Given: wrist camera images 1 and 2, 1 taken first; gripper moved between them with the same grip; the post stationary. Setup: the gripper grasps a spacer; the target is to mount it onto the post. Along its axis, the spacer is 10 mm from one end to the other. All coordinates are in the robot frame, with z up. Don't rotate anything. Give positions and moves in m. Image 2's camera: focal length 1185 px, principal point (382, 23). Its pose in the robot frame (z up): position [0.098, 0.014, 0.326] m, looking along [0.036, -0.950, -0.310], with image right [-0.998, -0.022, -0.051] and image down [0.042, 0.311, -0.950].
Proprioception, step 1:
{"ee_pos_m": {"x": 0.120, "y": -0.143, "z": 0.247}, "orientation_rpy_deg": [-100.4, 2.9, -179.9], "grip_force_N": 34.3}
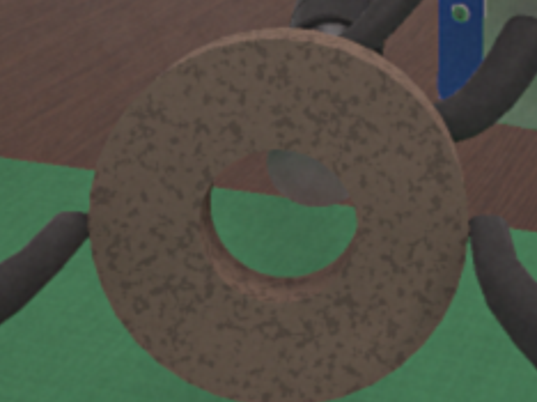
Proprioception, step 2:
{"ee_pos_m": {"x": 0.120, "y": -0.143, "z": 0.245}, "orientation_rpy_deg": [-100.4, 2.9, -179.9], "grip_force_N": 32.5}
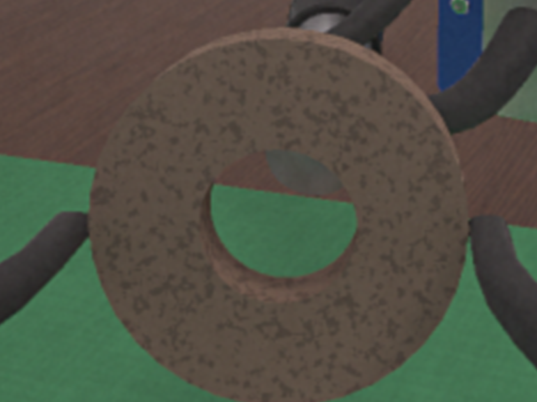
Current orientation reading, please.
[-100.4, 2.9, -179.9]
